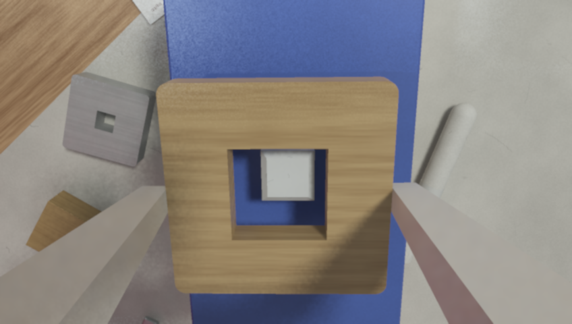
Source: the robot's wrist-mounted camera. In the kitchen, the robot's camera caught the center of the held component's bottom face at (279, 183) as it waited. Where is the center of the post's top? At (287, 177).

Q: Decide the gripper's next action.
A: It's lined up and straight, so push it straight on.
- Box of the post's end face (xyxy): [266, 158, 308, 197]
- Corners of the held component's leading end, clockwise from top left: (165, 78), (391, 76), (380, 276), (183, 275)
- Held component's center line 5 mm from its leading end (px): (279, 189)
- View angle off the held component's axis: 20.6 degrees
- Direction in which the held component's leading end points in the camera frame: [0.03, -0.30, 0.95]
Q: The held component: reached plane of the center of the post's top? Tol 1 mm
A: Yes
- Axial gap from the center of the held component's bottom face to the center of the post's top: 0.2 mm
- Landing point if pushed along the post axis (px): (279, 183)
